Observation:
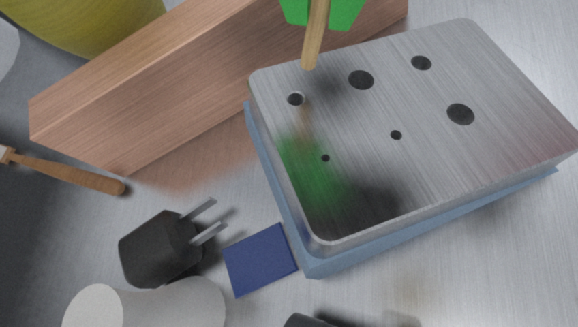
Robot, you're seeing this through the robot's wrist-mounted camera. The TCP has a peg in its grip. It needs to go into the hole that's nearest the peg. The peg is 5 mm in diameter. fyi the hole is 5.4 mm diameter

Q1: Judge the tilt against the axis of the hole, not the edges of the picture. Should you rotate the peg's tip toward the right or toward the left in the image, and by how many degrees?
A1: Toward the right, 4.0°
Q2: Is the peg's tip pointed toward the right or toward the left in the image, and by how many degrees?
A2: Toward the left, 4.0°
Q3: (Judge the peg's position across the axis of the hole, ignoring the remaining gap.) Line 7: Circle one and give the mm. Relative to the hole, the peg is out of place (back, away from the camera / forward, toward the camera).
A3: Back, away from the camera, 6.3 mm
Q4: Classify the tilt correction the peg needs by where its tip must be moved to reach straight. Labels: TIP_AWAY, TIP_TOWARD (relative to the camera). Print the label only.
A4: TIP_TOWARD
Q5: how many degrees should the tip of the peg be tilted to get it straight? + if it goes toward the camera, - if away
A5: +4.9°
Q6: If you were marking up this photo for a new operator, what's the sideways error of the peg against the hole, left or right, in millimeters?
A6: Right, 2.8 mm
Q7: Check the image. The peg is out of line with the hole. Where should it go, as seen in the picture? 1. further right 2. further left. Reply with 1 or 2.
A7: 2
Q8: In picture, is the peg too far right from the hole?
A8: Yes
